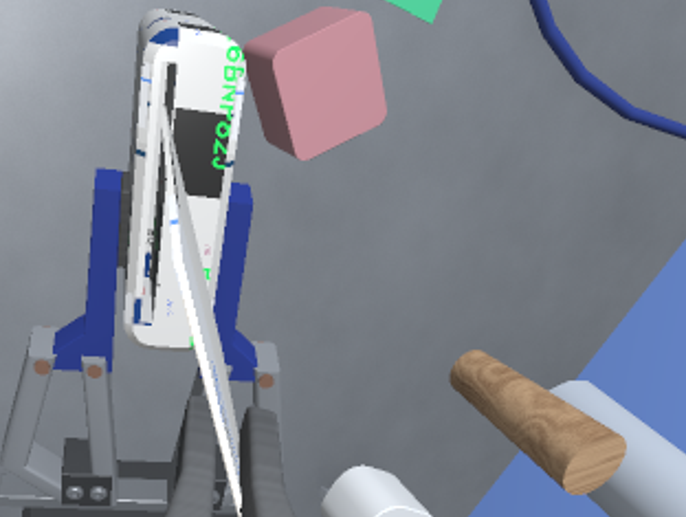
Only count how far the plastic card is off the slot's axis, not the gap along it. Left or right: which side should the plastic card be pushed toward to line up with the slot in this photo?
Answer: left
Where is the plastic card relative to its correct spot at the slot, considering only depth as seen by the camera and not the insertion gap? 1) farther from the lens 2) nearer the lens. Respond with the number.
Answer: 1
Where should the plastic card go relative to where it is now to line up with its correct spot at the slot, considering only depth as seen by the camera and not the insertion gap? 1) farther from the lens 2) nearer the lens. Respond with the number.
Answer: 2
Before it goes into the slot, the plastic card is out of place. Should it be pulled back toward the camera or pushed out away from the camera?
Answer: Pulled back
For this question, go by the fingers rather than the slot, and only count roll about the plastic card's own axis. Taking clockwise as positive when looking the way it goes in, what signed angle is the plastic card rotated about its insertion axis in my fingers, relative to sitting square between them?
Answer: -24.9°
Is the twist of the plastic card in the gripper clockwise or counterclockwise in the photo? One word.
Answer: counterclockwise
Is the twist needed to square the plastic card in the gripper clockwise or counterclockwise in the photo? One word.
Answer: clockwise
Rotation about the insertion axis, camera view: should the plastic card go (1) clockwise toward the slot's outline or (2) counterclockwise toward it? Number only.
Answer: 1
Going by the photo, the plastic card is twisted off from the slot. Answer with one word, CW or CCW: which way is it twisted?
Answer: CCW
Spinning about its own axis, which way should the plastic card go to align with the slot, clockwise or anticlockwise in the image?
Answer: It should go clockwise.
